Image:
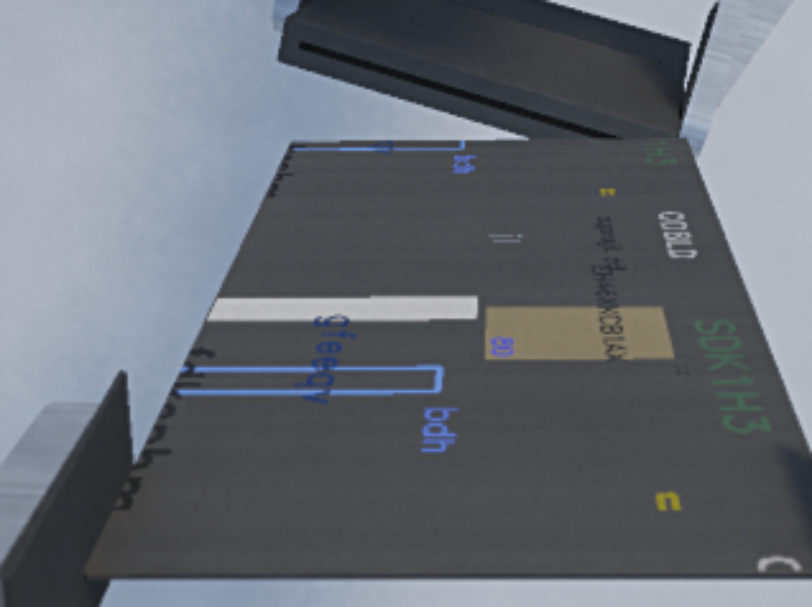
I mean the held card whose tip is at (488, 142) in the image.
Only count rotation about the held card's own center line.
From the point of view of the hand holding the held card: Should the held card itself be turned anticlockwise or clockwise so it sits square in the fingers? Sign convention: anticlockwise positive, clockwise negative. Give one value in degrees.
-2
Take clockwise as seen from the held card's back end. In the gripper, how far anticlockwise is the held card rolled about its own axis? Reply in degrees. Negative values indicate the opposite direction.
2
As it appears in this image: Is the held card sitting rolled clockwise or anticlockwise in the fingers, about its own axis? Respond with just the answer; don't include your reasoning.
anticlockwise
